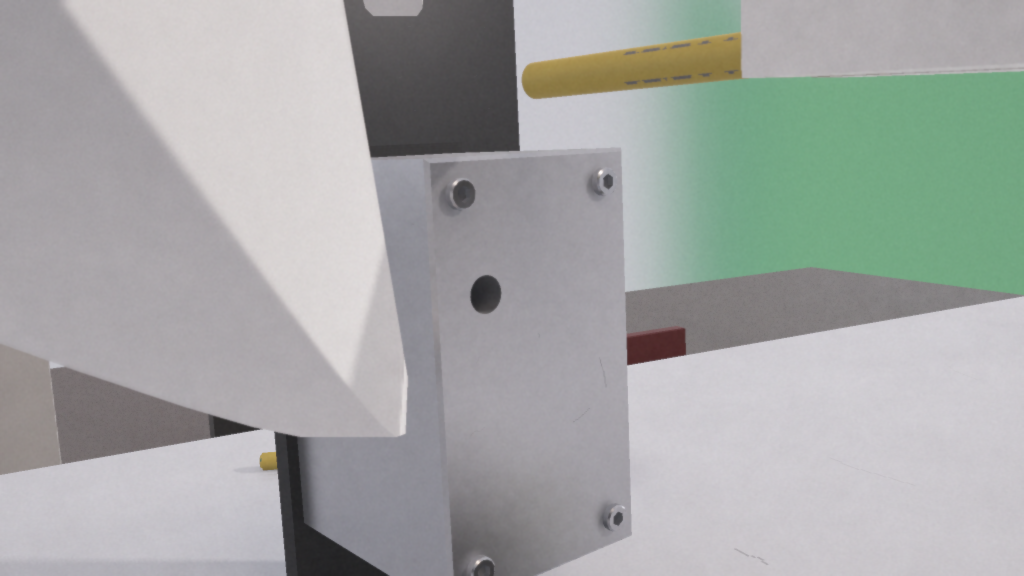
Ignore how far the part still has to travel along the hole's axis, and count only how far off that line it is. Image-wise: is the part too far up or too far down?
Too far up

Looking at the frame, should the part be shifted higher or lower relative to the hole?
Lower

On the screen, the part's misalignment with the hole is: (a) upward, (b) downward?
(a) upward

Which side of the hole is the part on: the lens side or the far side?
the far side
